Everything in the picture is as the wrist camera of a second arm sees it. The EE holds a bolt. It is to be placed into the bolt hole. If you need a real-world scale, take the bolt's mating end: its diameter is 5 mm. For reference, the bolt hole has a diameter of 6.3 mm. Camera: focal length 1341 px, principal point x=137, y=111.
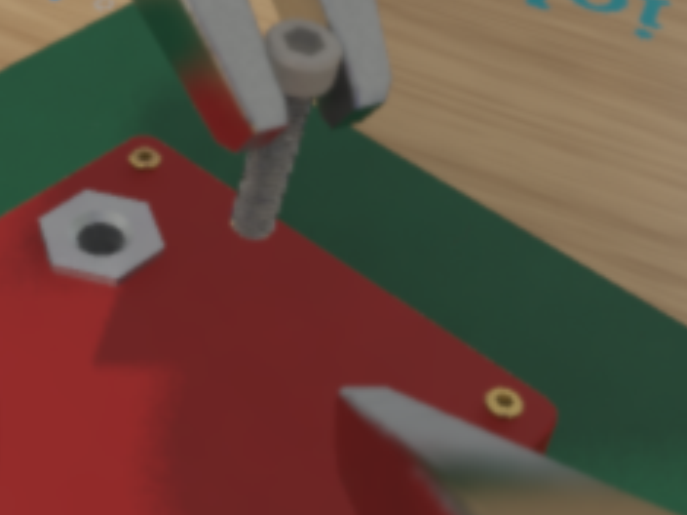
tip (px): x=251, y=223
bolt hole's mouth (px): x=101, y=232
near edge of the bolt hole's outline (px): x=98, y=249
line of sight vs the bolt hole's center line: 46°
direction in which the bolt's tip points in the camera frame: [-0.13, 0.72, 0.69]
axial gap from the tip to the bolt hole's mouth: 18.1 mm
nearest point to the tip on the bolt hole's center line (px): x=105, y=124
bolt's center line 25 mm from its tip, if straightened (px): x=276, y=42
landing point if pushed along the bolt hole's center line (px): x=236, y=333
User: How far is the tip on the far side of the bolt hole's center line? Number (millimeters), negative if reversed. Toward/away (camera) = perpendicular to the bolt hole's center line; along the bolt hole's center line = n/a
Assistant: -15.4
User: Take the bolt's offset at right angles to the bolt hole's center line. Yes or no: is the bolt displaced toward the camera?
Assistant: Yes
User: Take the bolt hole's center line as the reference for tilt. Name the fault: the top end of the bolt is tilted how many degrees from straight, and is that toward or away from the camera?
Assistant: 5 degrees toward the camera
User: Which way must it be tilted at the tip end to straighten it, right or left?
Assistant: right
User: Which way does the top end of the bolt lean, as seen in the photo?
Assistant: Right
